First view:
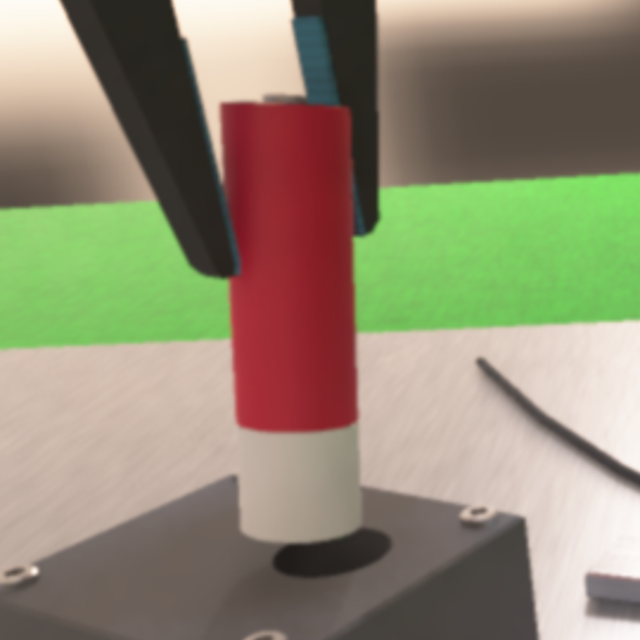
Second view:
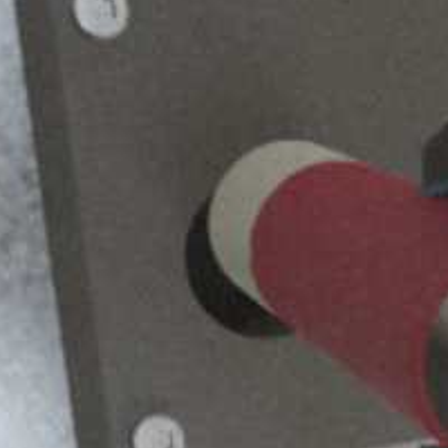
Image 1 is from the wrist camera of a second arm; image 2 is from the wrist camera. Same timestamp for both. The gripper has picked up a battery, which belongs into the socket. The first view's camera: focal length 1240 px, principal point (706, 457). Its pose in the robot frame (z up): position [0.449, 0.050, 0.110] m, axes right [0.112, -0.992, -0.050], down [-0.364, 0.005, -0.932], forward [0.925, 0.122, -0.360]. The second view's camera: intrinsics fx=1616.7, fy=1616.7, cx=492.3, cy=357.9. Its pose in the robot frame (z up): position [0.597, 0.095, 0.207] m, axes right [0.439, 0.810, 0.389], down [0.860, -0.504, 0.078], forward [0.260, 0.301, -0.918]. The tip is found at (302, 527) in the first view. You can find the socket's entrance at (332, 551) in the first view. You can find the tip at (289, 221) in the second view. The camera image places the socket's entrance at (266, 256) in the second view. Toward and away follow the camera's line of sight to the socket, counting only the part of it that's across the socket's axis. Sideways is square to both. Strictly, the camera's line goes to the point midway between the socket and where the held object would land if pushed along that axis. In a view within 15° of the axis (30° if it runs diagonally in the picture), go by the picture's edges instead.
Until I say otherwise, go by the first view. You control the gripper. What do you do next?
Swing the battery's tail end 7° to the left and 5° toward the viewer, pivoting on its tip. Move the battery 0.39 cm to the right and 0.14 cm away from the viewer. Then guide it straight in.

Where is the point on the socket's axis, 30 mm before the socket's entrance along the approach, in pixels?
(302, 375)

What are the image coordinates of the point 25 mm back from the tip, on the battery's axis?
(296, 372)

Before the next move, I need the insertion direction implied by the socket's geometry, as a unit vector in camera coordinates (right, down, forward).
[0.05, 0.93, 0.36]

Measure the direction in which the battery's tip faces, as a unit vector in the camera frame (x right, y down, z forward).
[-0.04, 0.97, 0.23]

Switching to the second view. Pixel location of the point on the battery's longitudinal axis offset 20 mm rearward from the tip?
(343, 253)

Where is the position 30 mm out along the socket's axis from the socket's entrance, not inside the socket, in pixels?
(346, 263)

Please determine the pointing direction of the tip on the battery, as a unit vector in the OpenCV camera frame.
[-0.39, -0.23, 0.89]

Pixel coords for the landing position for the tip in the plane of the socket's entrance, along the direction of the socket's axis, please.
(275, 221)

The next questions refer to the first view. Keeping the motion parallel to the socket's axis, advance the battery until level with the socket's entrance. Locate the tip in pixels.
(308, 559)

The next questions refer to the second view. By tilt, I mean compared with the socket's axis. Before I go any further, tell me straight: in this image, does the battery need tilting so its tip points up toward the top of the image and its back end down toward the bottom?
No
